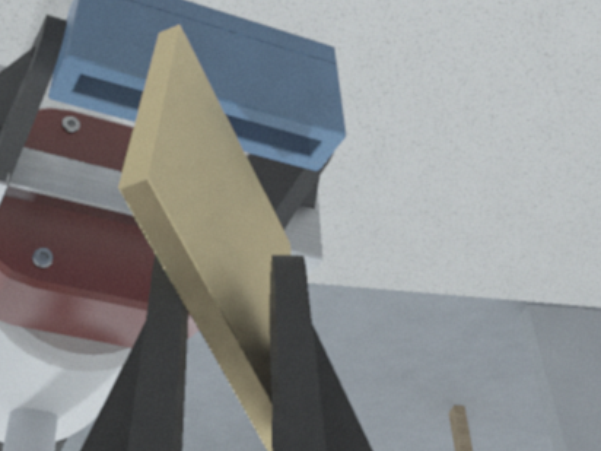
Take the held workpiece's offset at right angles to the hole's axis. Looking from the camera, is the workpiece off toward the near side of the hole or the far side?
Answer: Near side

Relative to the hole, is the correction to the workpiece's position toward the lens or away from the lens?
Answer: Away from the lens

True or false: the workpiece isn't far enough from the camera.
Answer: True

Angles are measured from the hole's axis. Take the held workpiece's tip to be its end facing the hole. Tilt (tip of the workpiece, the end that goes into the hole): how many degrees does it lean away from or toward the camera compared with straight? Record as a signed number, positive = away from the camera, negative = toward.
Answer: 21°

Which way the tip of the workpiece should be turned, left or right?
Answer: It should be turned to the left.

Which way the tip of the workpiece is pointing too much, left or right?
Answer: It points too much to the right.

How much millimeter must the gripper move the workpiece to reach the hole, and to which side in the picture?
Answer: 5 mm to the left

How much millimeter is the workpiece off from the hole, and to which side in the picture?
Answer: 5 mm to the right

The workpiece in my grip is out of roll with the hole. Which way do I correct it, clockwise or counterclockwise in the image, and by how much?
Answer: Counterclockwise, by 42°.

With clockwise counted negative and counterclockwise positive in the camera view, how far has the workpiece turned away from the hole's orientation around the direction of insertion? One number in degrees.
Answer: -42°

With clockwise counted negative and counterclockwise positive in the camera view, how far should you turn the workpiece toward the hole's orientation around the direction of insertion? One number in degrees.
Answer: +42°

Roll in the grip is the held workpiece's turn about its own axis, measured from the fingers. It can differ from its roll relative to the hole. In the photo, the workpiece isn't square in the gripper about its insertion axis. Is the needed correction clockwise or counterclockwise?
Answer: Clockwise

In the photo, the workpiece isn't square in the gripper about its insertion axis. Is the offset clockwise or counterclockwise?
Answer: Counterclockwise
